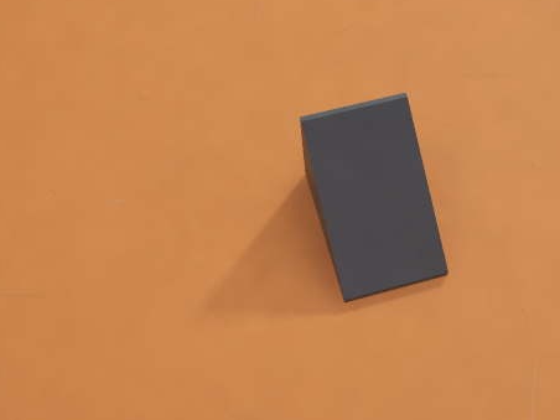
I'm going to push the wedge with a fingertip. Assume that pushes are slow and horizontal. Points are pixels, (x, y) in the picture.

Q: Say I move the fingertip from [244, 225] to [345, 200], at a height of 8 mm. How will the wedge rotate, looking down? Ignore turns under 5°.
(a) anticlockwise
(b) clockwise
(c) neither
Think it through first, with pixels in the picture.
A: In the picture, it goes mostly right.
The center of mass is at [368, 187]. Projected to the push's height, it's at [367, 193].
The push's line passes through the center of mass.
Pushing right, through the center of mass, slides it with almost no turn.
Answer: c
